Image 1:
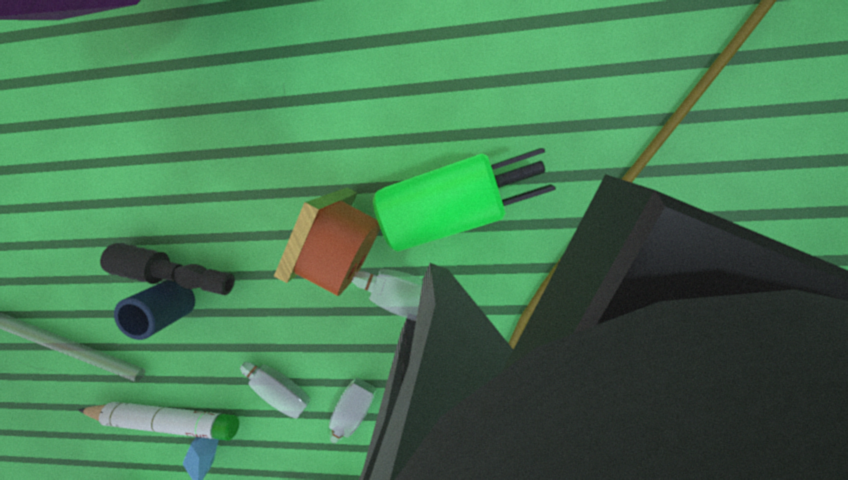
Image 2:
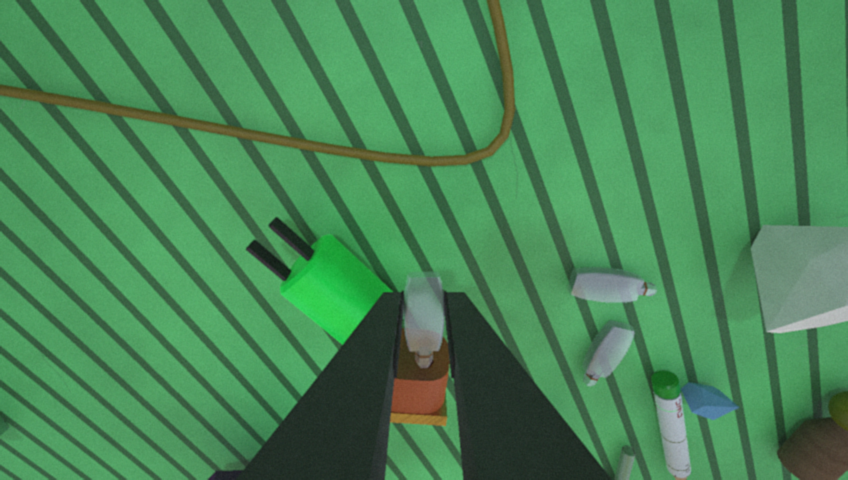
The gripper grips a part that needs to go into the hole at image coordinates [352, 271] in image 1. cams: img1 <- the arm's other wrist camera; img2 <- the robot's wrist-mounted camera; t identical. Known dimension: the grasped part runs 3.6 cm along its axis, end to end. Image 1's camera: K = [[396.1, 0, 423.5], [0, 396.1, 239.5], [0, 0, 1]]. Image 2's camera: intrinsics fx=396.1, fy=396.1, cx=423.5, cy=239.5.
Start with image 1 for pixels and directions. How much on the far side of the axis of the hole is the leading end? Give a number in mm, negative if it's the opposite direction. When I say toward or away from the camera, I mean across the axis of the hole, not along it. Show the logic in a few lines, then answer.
Image 1: leading end at (353, 276), hole at (352, 271)
Image 2: leading end at (423, 365), hole at (424, 361)
Let g be the gap along the axis, d the offset away from image 1's camera, and s the offset downward in image 1
s ≈ 1.4 mm
In image 1 it looks 1.4 mm out along the axis: 0.99 g + 0.13 d = 1.4
In image 2 it looks -1.4 mm out along the axis: 0.74 g + 0.63 d - 0.23 s = -1.4
Solving: g = 1.9 mm, d = -4.0 mm
=> -4.0
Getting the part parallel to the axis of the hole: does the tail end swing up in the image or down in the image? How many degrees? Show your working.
Leading end at (353, 276)
20 mm back along its center line: (409, 296)
If it were straight, that would be at (406, 304)
The difference has a component of 8.6 px up in the image
At about 2.97 px/mm, that's 8.6 / 2.97 = 2.9 mm
Its tail end leans asin(2.9 / 20) = 8° that way, so its leading end points down in the image
=> Down, 8°
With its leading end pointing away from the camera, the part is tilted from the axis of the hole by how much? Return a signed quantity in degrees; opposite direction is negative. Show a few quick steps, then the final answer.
If it were straight, the part would be seen about 83° from end-on
It's seen about 89° from end-on
Its tail end leans 89 - 83 = 6° farther from the camera, so its leading end points closer to the camera
=> -6
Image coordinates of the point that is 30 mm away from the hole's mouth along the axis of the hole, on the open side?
(428, 311)
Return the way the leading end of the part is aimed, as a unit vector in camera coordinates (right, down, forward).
[-0.93, -0.35, -0.11]
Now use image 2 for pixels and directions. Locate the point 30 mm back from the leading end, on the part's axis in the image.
(423, 289)
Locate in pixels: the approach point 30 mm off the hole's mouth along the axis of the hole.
(432, 294)
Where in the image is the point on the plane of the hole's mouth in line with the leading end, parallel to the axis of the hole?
(423, 369)
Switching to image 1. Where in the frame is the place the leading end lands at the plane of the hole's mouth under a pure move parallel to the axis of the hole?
(348, 274)
